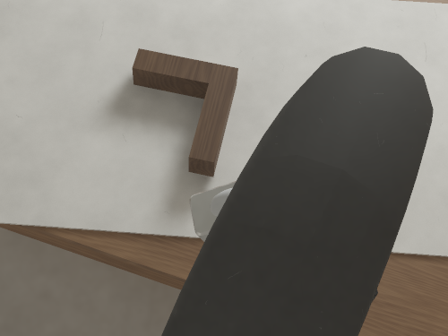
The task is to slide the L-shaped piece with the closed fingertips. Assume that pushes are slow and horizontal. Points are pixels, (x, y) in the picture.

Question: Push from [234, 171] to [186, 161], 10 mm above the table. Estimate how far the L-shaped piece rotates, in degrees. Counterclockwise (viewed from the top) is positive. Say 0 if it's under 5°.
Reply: -25
